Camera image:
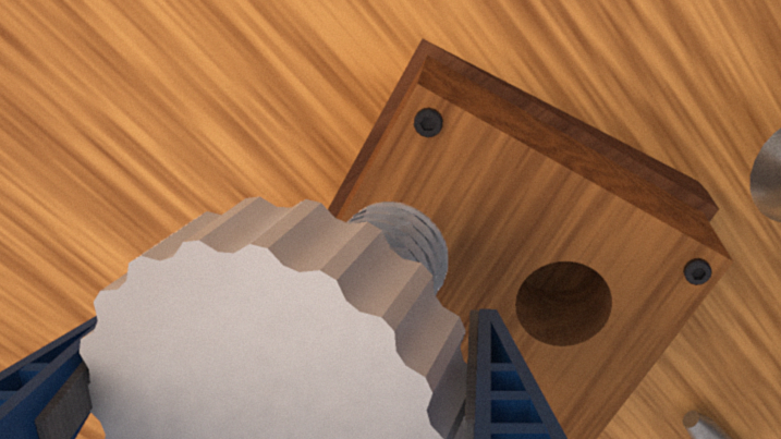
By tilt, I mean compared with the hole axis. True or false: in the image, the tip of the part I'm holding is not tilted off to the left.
True
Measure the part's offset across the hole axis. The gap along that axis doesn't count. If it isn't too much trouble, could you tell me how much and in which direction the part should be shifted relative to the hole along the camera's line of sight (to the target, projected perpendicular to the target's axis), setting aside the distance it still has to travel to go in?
24 mm away from the camera
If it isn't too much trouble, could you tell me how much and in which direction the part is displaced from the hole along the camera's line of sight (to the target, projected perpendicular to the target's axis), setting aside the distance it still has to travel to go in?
24 mm toward the camera
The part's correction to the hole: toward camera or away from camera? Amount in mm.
Away from camera, 24 mm.
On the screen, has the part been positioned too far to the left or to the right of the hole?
It has been positioned too far to the left.
